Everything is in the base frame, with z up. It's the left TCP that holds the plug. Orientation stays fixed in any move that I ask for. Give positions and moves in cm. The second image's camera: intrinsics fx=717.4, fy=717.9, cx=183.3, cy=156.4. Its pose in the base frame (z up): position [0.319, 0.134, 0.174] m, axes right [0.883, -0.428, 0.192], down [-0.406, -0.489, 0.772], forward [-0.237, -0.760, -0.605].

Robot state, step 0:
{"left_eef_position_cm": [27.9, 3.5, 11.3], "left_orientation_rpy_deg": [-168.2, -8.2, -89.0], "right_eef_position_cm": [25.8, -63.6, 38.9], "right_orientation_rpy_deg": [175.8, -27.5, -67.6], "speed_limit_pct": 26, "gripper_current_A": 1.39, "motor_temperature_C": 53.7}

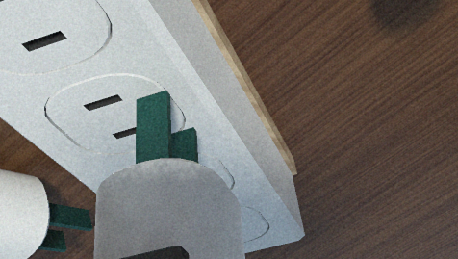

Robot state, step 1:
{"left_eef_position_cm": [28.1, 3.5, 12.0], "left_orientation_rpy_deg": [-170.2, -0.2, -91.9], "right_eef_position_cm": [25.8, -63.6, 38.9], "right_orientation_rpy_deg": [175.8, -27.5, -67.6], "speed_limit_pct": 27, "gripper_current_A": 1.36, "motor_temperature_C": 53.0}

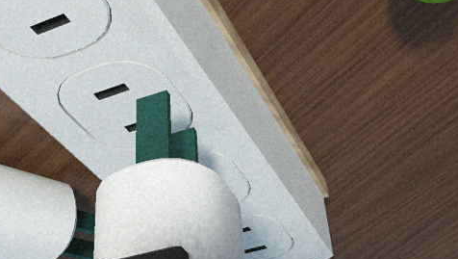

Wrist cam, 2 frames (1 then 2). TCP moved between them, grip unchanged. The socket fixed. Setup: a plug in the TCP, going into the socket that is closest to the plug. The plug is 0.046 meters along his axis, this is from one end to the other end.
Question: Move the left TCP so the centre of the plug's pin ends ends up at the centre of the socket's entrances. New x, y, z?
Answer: [27.1, 3.1, 11.0]
